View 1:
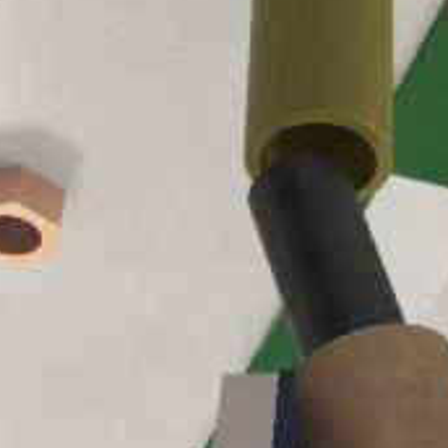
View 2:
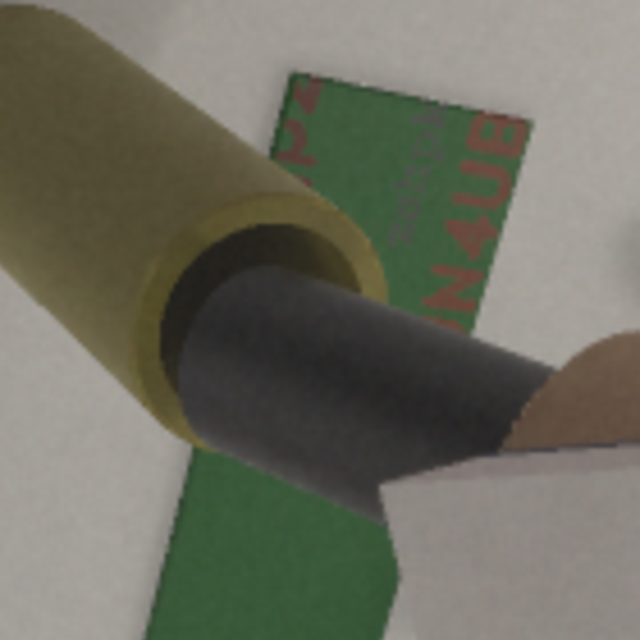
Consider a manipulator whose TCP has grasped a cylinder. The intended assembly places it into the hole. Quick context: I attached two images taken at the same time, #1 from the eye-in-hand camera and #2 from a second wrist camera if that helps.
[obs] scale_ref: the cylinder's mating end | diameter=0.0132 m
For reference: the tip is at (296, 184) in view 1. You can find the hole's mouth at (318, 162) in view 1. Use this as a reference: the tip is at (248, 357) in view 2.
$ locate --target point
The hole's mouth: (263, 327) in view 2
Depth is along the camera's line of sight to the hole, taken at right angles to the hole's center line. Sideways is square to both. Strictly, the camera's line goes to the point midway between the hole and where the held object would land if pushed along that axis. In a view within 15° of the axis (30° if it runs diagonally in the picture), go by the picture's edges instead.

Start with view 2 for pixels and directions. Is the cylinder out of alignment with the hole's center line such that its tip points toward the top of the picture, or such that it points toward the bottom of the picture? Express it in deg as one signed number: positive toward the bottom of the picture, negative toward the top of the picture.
13
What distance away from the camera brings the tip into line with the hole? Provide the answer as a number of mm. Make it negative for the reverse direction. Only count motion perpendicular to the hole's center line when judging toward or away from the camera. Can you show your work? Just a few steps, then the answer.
View 2: tip at (248, 357), hole at (263, 327)
View 1: tip at (296, 184), hole at (318, 162)
Let g be the gap along the axis, d the offset away from view 2's camera, and s the offset downward in view 2
s ≈ 2.2 mm
In view 2 it looks 0.5 mm out along the axis: 0.54 g + 0.84 d - 0.01 s = 0.5
In view 1 it looks 2.8 mm out along the axis: 0.76 g + 0.49 d + 0.44 s = 2.8
Solving: g = 3.4 mm, d = -1.6 mm
So: 1.6
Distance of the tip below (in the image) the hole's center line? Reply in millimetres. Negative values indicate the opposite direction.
2.2
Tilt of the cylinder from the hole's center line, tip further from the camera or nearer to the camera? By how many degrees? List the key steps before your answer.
Tip at (248, 357)
20 mm back along its center line: (463, 445)
If it were straight, that would be at (384, 477)
The difference has a component of 47.1 px further from the camera
At about 12.98 px/mm, that's 47.1 / 12.98 = 3.6 mm
Its rear end leans asin(3.6 / 20) = 10° that way, so its tip points nearer to the camera
So: 10° nearer
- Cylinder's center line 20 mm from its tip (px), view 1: (341, 306)
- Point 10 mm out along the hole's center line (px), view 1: (316, 224)
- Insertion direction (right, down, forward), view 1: [0.00, -0.83, 0.56]
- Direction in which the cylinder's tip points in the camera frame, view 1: [-0.30, -0.79, 0.54]
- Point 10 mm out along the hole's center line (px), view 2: (328, 382)
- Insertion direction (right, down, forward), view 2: [-0.57, -0.42, 0.70]
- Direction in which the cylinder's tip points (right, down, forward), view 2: [-0.79, -0.32, 0.53]
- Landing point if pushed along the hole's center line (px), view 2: (227, 338)
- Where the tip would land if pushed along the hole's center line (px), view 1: (297, 163)
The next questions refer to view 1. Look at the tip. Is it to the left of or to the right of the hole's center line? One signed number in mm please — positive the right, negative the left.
-2.7
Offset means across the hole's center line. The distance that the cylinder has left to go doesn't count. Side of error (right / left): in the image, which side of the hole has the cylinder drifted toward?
Left
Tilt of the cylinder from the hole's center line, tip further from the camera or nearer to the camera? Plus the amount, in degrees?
1° further
